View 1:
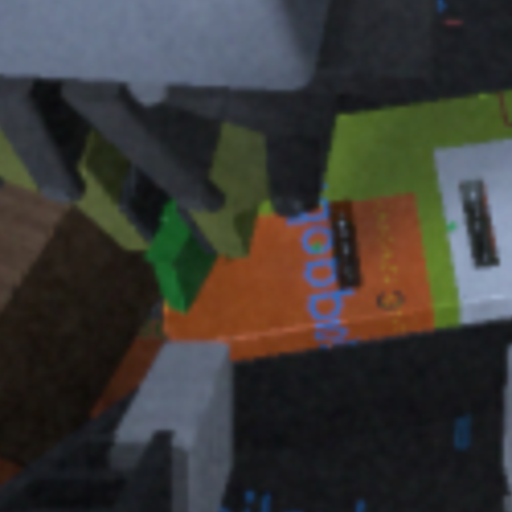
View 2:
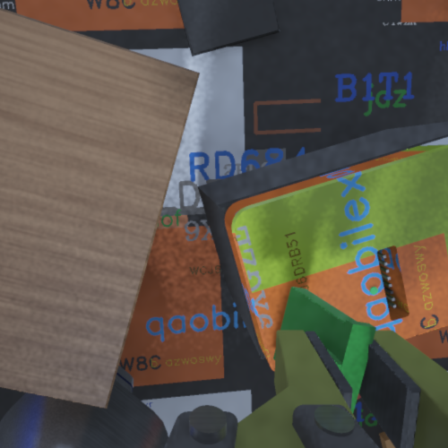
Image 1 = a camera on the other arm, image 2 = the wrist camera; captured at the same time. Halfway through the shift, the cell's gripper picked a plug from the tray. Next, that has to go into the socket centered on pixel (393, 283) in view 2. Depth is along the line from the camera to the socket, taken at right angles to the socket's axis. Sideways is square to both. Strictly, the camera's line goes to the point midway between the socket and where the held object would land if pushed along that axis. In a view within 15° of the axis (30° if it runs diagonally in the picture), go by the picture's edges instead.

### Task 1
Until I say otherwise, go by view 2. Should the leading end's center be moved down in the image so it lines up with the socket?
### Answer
No

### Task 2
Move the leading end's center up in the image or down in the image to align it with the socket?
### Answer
Up

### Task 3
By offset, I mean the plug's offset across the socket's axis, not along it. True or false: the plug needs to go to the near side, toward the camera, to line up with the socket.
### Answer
False

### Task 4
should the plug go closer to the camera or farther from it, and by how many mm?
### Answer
farther from the camera, 15 mm

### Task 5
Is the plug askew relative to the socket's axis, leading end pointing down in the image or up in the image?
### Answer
Down

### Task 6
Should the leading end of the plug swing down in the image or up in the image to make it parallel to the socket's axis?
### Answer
Up

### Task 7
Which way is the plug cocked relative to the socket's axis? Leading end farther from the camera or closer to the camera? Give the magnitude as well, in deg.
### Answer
4° closer

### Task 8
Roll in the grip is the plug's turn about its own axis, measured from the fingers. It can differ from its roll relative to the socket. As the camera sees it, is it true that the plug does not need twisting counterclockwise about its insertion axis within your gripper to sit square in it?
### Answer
No

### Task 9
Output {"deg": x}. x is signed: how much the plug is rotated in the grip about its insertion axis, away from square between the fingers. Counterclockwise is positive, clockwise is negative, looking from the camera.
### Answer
{"deg": -13}

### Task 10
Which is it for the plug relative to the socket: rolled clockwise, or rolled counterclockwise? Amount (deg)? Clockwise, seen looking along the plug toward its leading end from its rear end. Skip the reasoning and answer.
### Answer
30° clockwise

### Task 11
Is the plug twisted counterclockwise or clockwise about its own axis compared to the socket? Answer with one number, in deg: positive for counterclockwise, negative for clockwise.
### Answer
-30

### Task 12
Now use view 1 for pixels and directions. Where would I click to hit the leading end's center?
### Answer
(199, 270)

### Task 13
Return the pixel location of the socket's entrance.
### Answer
(344, 243)

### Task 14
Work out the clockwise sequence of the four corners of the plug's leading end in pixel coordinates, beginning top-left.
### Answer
(211, 225), (232, 234), (187, 316), (165, 307)

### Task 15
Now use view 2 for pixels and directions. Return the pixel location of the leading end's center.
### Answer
(289, 323)

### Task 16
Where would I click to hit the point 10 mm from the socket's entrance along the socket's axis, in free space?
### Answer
(421, 299)

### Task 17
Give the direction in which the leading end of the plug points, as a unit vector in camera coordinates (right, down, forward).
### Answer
[-0.20, -0.12, 0.97]

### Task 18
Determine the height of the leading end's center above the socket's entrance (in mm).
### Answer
1

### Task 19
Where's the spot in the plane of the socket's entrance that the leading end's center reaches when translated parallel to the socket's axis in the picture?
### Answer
(288, 322)

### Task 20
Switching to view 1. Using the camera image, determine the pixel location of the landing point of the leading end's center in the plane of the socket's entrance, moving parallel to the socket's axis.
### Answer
(200, 271)

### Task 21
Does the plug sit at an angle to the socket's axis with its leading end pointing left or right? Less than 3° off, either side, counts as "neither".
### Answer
Left

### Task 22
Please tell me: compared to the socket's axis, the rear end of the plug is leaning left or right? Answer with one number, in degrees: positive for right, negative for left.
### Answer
+7
